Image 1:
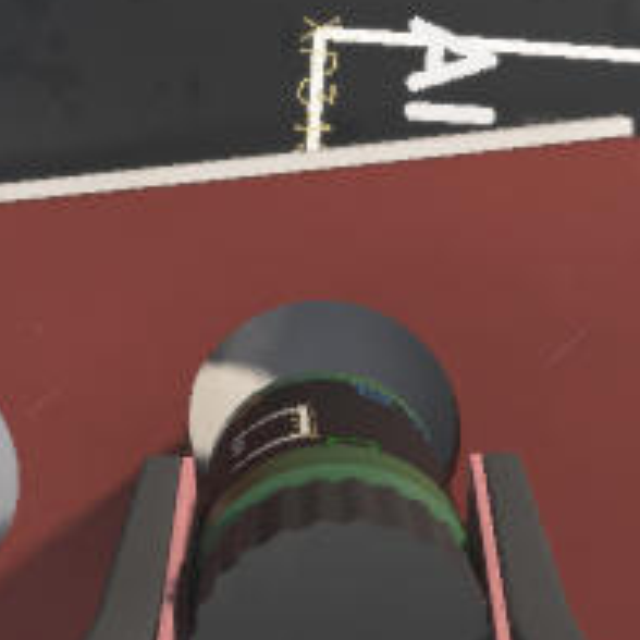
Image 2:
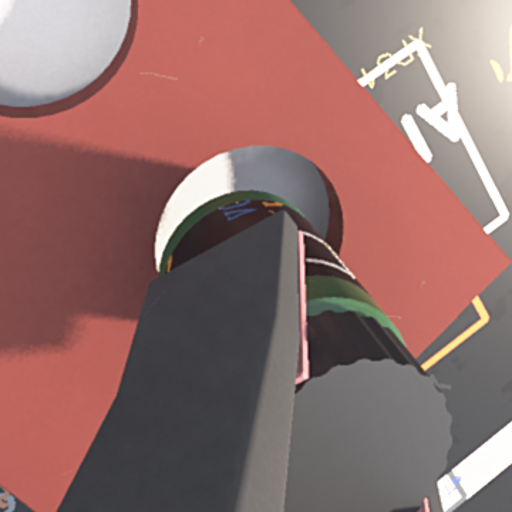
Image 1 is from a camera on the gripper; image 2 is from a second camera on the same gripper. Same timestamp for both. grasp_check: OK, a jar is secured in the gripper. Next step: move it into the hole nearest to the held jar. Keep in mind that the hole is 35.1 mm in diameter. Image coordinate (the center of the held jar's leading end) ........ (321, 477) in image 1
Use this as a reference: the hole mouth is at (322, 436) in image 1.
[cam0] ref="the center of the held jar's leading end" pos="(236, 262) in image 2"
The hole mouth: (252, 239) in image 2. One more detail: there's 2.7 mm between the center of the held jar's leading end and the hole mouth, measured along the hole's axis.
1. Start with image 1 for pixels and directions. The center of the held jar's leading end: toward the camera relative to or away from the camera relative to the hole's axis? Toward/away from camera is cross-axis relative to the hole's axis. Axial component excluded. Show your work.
Image 1: leading end at (321, 477), hole at (322, 436)
Image 2: leading end at (236, 262), hole at (252, 239)
Let g be the gap along the axis, d the offset away from image 1's camera, and s the offset to the right in image 1
s ≈ 0.0 mm
In image 1 it looks 5.1 mm out along the axis: 0.26 g + 0.97 d = 5.1
In image 2 it looks 1.3 mm out along the axis: 0.47 g + 0.01 d + 0.88 s = 1.3
Solving: g = 2.7 mm, d = 4.5 mm
So: away

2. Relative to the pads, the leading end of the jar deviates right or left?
left

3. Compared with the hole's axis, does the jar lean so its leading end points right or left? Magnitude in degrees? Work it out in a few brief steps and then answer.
Leading end at (321, 477)
30 mm back along its center line: (331, 563)
If it were straight, that would be at (320, 558)
The difference has a component of 11.0 px right
At about 9.62 px/mm, that's 11.0 / 9.62 = 1.1 mm
Its rear end leans asin(1.1 / 30) = 2° that way, so its leading end points left
So: left, 2 degrees

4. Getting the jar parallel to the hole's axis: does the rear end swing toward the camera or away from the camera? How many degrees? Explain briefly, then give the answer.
If it were straight, the jar would be seen about 17° from end-on
It's seen about 18° from end-on
Its rear end leans 18 - 17 = 1° away from the camera, so its leading end points toward the camera
So: toward, 1 degree
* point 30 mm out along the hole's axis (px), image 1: (321, 509)
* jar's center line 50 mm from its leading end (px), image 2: (341, 437)
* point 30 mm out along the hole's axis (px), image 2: (308, 317)
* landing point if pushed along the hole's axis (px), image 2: (232, 255)
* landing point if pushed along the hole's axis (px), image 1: (322, 471)
